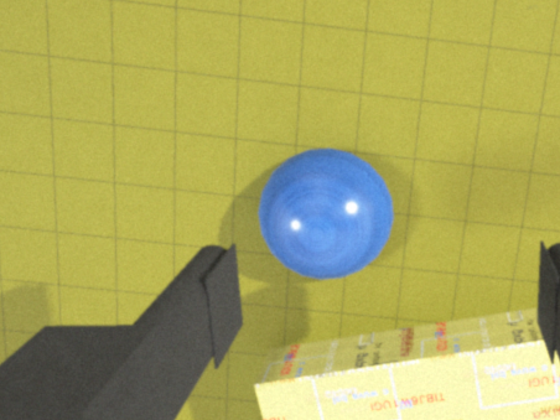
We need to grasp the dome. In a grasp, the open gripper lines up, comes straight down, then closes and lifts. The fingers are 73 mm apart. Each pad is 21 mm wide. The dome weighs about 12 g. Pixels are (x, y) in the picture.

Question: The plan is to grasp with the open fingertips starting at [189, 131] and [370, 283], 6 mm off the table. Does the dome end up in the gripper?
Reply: Yes.
